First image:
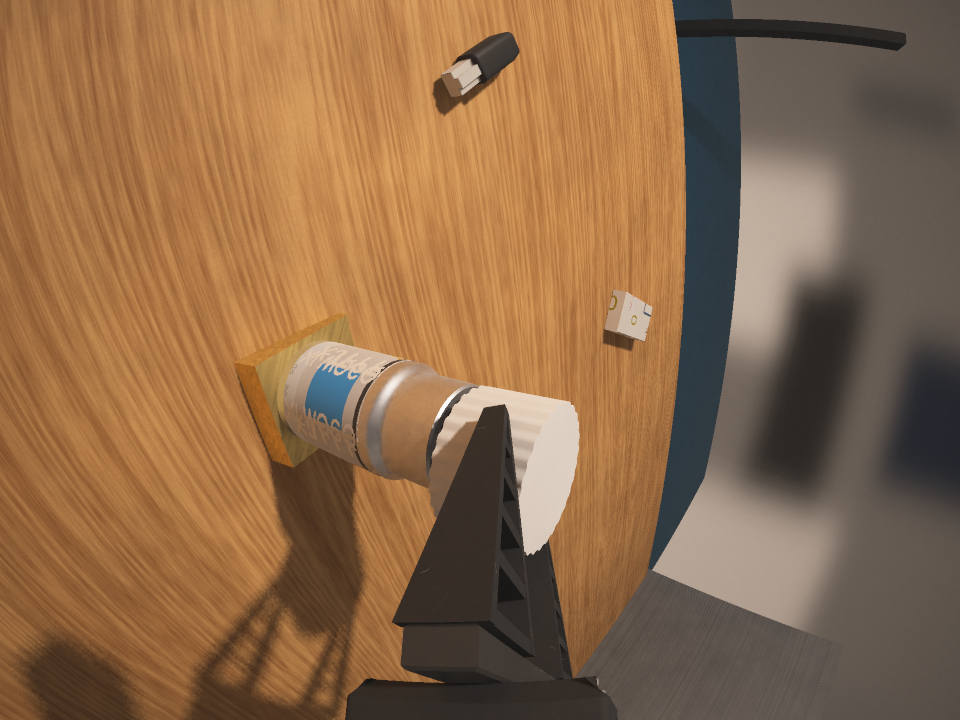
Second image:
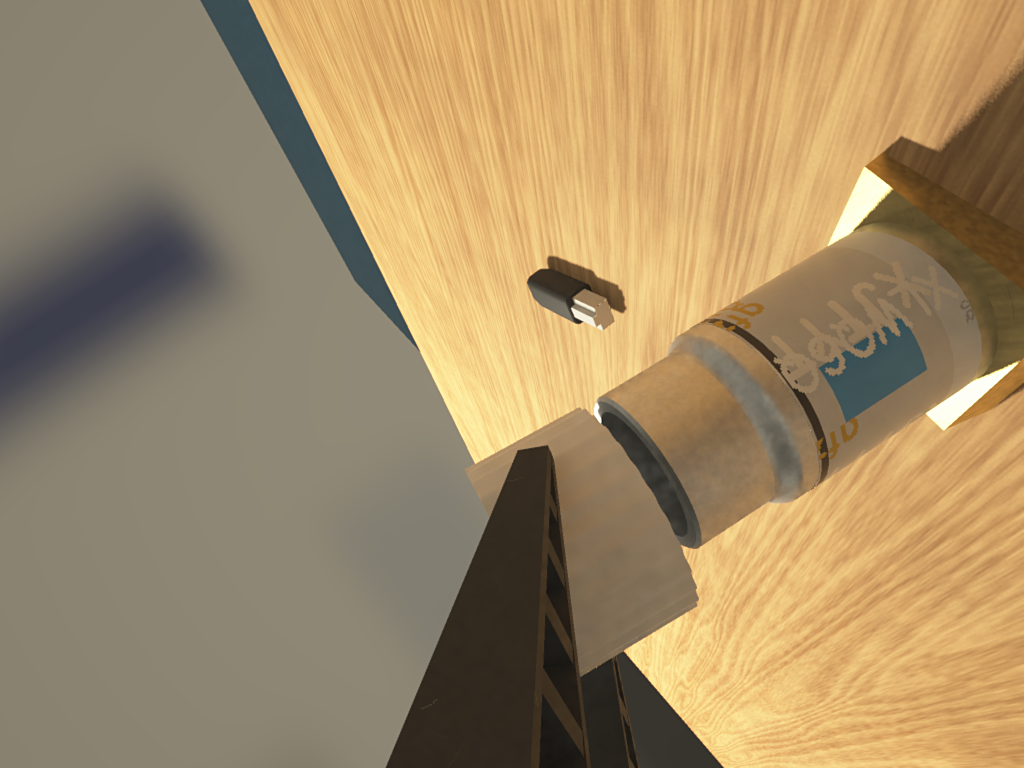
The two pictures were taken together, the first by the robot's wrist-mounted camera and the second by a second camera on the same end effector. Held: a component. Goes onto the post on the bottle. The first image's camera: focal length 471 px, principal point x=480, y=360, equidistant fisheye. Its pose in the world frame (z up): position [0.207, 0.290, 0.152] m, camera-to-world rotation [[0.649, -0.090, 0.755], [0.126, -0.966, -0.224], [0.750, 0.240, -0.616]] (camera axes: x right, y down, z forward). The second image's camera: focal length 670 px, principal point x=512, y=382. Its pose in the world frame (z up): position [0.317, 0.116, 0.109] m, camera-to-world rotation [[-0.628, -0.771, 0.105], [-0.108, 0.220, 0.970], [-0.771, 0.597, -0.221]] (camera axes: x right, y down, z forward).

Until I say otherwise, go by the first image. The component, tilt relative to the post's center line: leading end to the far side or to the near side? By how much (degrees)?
near side, 1°
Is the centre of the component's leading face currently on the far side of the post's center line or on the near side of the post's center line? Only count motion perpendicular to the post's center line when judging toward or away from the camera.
near side
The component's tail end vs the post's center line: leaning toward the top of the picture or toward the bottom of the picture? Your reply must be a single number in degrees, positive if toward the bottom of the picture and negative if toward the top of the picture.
-3
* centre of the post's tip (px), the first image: x=464, y=440
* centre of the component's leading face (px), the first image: x=472, y=458
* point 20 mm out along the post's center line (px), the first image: x=526, y=460
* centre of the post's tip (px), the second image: x=641, y=473
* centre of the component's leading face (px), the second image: x=631, y=504
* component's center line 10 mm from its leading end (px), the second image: x=584, y=532
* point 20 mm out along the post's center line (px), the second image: x=551, y=530
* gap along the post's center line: 0.5 cm
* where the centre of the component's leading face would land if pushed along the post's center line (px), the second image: x=655, y=489
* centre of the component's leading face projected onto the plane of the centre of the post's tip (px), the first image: x=456, y=452
